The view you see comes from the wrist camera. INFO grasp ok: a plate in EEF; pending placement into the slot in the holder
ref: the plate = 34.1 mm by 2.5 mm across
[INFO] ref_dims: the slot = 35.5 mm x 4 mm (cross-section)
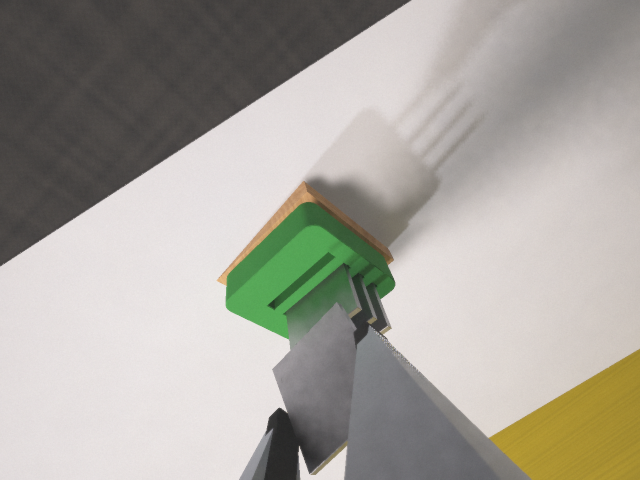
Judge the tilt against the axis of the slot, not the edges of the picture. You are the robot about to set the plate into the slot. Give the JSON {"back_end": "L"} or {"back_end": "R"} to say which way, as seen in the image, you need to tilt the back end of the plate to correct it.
{"back_end": "L"}

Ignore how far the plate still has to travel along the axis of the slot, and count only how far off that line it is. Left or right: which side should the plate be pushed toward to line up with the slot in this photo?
right

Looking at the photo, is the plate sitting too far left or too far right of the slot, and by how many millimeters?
Too far left, 1 mm

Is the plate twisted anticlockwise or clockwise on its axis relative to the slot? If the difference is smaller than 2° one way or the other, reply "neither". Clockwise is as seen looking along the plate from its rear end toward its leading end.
neither

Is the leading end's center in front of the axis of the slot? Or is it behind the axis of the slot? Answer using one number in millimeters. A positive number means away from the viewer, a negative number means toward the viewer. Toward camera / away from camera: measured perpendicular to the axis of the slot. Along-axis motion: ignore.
+1

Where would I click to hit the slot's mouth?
(300,282)

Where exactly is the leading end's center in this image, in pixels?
(305,337)

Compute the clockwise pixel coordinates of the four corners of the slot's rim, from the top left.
(267,305), (328,252), (335,257), (275,309)

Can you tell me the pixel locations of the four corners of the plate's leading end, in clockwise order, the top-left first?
(336,301), (341,304), (277,370), (271,368)

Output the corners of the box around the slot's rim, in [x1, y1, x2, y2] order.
[267, 252, 335, 309]

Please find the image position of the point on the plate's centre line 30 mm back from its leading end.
(342,414)

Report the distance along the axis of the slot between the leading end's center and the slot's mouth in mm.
26 mm

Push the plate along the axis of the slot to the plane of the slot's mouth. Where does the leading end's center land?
(297,285)
